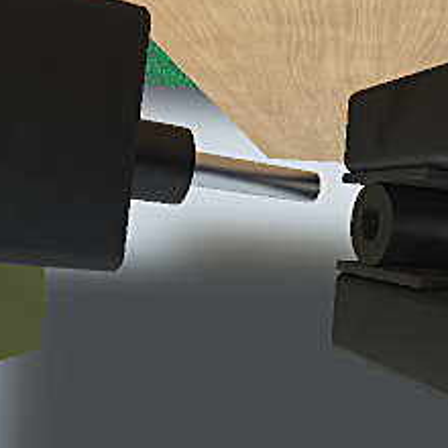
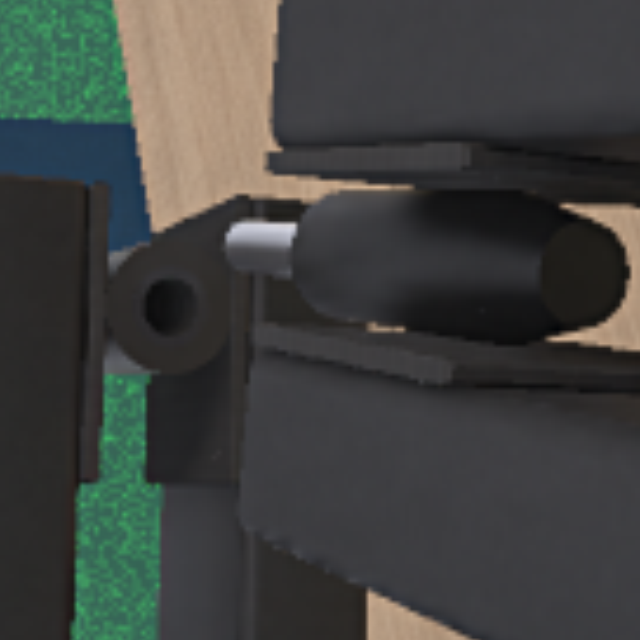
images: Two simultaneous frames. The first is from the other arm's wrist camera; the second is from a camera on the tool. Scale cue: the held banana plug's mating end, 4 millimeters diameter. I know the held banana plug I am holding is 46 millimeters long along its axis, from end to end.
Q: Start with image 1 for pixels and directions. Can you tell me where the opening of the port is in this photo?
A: (370, 223)
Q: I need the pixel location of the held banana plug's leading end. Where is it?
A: (316, 188)
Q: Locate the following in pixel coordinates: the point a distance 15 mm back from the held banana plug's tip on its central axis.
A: (205, 170)
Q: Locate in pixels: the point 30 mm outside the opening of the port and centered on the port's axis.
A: (122, 206)
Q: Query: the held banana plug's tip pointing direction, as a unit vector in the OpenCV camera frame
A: [0.81, 0.09, 0.57]
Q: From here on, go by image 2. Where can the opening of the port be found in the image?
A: (170, 306)
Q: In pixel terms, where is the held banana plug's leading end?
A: (245, 246)
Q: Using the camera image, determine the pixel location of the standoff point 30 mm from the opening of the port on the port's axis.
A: (317, 287)
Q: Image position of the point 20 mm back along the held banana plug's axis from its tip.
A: (362, 256)
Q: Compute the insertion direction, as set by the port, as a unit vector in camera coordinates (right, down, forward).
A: [-0.38, 0.06, 0.92]
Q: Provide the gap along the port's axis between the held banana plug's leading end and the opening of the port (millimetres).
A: 5.6
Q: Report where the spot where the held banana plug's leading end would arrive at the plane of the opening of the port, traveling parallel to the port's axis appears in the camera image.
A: (220, 251)
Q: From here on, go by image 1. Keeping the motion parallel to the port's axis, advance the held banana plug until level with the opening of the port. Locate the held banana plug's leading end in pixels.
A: (355, 191)
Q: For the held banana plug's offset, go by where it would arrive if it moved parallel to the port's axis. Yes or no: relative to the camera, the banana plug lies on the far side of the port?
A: Yes
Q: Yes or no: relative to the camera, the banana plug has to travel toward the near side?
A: Yes
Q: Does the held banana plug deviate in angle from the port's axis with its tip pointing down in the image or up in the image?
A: down
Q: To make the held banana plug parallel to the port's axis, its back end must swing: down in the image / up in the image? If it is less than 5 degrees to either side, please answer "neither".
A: neither
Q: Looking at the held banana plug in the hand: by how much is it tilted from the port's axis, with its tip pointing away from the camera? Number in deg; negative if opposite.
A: 6
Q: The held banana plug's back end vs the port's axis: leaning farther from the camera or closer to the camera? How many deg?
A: 6 degrees closer
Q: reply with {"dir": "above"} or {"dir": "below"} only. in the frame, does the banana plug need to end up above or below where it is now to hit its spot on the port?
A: {"dir": "below"}
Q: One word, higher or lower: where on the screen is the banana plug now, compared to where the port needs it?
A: higher
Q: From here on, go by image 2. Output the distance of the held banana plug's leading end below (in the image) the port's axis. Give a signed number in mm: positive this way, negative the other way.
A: -3.6
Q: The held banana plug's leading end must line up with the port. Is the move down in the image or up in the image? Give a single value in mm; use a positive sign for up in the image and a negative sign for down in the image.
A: -3.6
